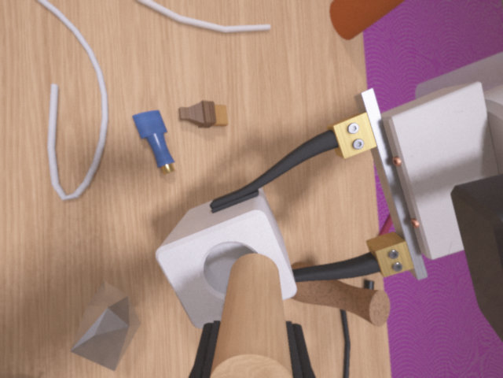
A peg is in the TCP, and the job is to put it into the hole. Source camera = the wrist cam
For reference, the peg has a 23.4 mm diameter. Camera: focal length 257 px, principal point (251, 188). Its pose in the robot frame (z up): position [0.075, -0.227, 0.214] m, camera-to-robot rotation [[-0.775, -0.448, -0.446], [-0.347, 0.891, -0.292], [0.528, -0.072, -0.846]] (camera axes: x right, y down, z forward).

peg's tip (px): (254, 275)
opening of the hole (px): (232, 271)
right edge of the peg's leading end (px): (279, 277)
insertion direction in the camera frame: [0.01, -0.23, 0.97]
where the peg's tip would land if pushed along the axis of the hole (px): (254, 274)
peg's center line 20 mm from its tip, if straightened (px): (254, 303)
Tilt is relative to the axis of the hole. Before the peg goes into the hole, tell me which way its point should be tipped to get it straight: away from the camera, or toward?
Away
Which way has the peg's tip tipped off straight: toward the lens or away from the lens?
Toward the lens, by 2°.
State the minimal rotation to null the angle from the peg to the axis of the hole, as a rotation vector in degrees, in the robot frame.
[2, 0, -1]
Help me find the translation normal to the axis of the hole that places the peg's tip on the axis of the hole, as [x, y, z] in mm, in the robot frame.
[9.1, 2.4, -5.3]
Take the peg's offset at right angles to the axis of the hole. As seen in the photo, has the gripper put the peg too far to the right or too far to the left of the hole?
It has put it too far to the right.
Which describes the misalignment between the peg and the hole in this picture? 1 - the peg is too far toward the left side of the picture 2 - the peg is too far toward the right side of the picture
2
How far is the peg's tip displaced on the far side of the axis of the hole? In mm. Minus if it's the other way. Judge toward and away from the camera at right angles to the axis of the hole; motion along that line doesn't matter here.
1
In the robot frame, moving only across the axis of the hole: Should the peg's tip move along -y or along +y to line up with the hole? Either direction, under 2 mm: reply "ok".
+y
